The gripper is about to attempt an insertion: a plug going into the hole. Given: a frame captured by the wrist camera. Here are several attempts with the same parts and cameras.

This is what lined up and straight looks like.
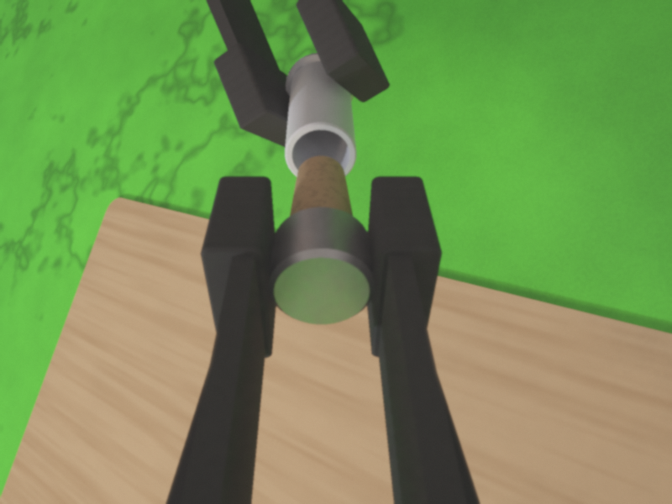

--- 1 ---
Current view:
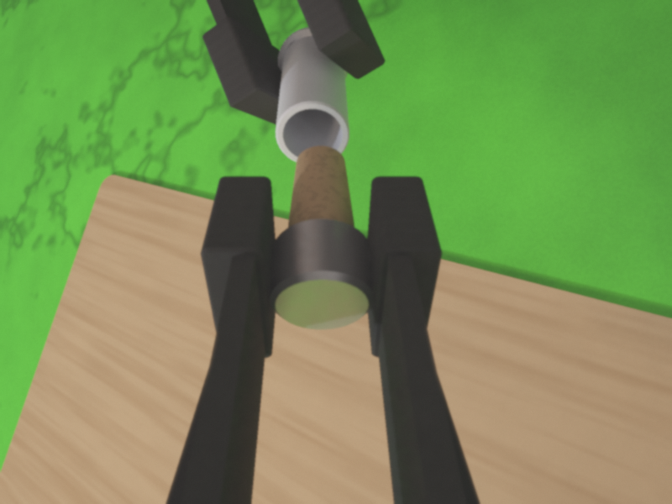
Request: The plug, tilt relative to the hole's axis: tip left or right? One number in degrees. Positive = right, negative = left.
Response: -0.2
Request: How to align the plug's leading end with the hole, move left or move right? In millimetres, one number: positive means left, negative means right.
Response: 1.8
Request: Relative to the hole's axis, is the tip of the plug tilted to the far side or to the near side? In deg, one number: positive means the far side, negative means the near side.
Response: -8.2
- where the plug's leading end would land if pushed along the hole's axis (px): (320, 141)
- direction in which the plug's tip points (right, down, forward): [-0.02, -0.78, 0.62]

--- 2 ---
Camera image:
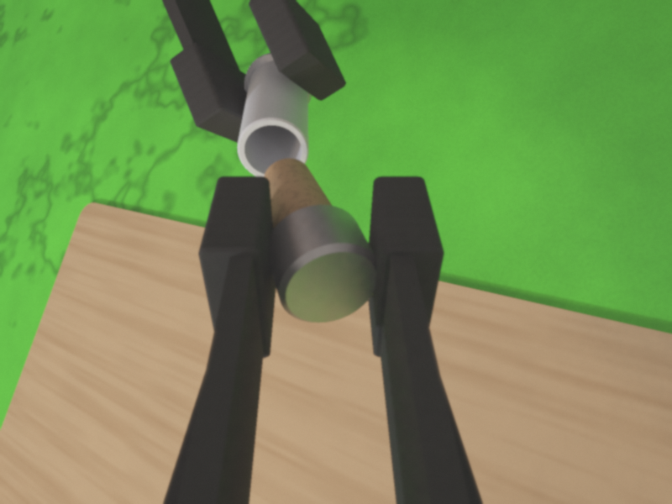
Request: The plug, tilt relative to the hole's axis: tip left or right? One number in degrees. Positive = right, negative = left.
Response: -13.6
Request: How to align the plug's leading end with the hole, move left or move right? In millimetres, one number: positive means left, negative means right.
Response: 3.5
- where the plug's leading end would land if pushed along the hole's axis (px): (288, 152)
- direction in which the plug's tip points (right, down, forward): [-0.28, -0.62, 0.74]

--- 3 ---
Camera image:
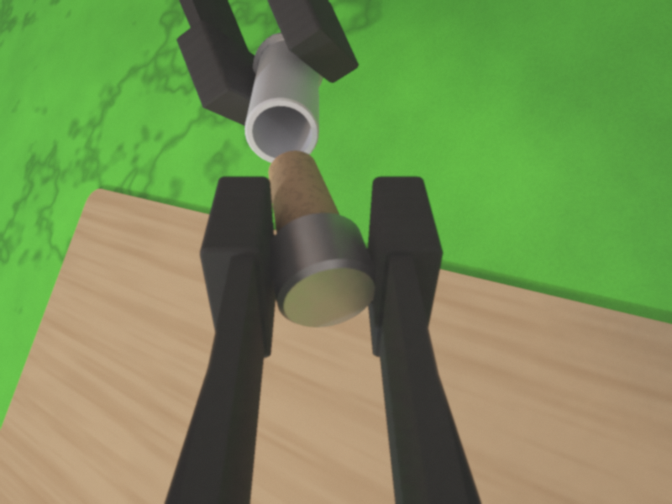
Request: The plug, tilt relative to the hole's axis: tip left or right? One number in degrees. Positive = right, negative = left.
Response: -12.8
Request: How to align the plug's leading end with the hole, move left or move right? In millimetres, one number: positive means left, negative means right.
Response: 3.0
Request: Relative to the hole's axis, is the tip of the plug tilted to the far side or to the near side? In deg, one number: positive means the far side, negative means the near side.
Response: -5.1
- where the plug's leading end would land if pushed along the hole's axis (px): (294, 147)
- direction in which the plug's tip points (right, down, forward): [-0.23, -0.72, 0.66]

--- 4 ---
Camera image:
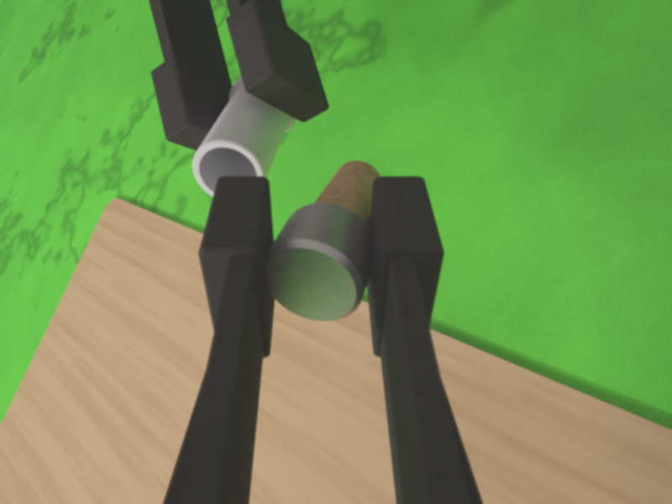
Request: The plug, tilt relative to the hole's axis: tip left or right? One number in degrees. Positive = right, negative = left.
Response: 8.6
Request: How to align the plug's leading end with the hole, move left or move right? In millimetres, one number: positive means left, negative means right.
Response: 27.6
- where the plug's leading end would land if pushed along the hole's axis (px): (359, 179)
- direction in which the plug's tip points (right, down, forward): [0.27, -0.59, 0.76]

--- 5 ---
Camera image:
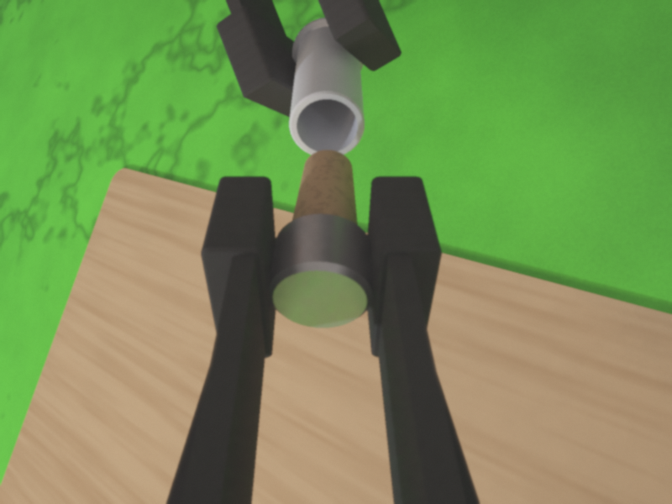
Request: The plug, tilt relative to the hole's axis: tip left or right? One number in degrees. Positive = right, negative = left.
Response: 1.7
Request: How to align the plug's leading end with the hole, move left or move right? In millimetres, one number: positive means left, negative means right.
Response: 0.5
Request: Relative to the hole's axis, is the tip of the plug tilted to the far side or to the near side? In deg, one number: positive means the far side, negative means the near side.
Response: -3.6
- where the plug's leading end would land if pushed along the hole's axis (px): (328, 148)
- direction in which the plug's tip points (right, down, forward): [0.03, -0.73, 0.68]

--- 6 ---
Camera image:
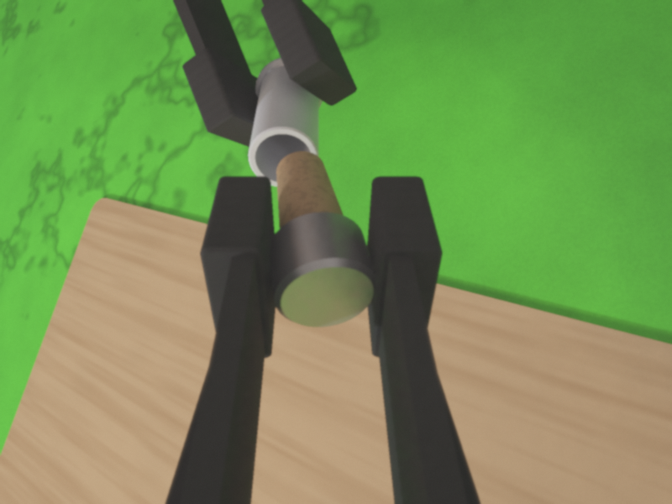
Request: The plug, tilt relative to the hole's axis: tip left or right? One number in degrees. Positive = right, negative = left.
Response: -9.1
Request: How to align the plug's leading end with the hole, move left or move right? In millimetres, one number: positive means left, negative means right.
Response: 4.0
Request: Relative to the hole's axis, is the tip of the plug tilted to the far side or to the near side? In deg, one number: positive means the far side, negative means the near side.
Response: -4.1
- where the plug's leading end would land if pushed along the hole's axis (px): (301, 145)
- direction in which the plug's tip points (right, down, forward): [-0.17, -0.71, 0.68]
